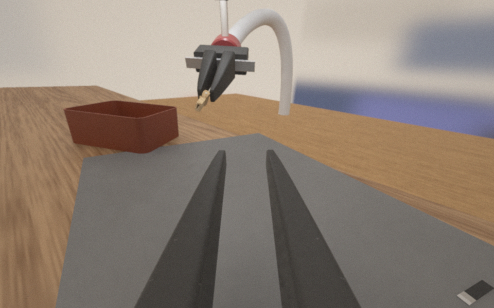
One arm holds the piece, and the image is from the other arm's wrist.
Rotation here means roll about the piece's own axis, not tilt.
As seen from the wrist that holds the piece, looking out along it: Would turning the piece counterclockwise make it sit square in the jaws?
no

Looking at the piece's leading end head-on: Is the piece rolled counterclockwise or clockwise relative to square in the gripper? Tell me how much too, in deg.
19° clockwise

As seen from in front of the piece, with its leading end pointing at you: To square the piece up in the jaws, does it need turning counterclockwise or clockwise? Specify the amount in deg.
19° counterclockwise
